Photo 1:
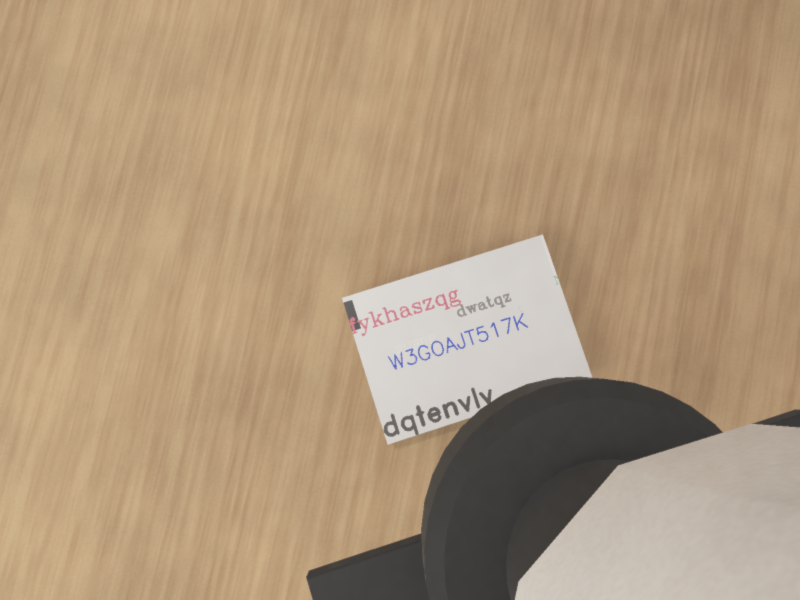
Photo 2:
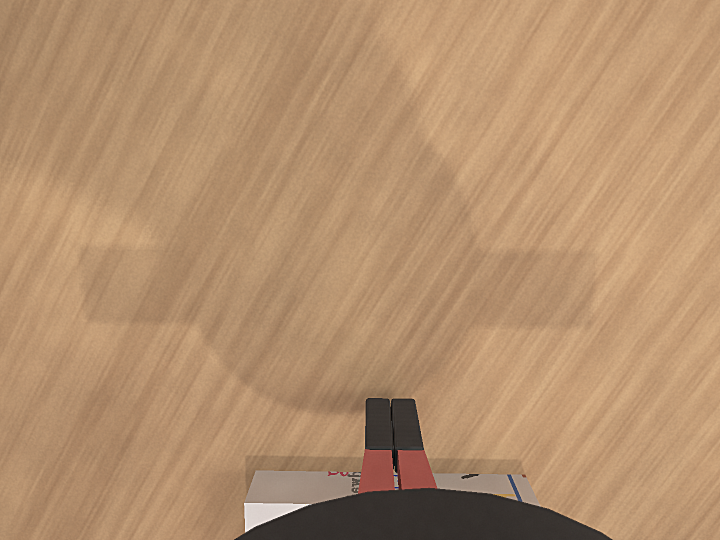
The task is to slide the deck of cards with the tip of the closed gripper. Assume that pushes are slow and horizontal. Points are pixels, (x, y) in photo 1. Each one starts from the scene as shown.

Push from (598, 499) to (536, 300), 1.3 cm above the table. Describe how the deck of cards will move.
It slides, and turns counterclockwise by about 35° (seen from above).

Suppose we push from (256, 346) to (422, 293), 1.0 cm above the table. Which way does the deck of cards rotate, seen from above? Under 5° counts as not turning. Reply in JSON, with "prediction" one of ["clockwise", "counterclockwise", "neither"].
{"prediction": "clockwise"}

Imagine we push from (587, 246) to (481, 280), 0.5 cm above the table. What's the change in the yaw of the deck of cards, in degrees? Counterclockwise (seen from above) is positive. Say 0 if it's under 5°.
18

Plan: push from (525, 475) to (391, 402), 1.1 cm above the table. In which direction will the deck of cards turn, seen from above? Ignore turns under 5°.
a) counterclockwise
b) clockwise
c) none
b

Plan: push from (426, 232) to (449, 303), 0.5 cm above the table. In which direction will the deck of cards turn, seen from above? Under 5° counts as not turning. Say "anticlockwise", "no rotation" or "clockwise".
no rotation

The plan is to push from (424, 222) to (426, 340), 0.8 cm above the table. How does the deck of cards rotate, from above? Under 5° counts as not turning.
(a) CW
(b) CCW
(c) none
b

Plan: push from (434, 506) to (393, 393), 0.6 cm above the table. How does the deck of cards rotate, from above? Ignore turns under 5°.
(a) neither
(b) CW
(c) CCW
b

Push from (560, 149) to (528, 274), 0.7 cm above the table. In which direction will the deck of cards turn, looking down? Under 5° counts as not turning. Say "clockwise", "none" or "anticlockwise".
clockwise

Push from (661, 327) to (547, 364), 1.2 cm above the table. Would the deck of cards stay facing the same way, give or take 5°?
No.
